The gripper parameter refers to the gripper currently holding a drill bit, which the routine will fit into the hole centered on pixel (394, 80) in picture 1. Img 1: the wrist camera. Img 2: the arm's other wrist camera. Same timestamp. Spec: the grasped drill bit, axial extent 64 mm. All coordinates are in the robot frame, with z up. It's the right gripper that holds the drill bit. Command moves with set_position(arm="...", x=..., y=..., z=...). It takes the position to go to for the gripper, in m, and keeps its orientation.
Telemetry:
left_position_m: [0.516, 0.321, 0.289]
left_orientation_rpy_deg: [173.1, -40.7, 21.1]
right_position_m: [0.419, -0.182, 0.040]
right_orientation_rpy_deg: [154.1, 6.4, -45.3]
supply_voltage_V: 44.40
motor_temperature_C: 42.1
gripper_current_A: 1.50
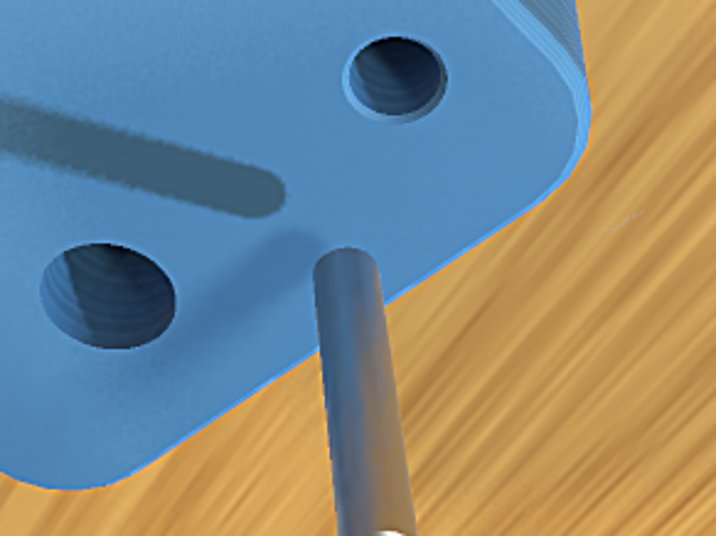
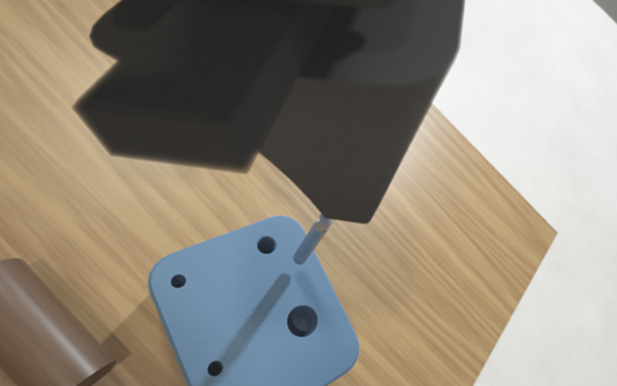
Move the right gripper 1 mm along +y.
set_position(arm="right", x=0.419, y=-0.181, z=0.040)
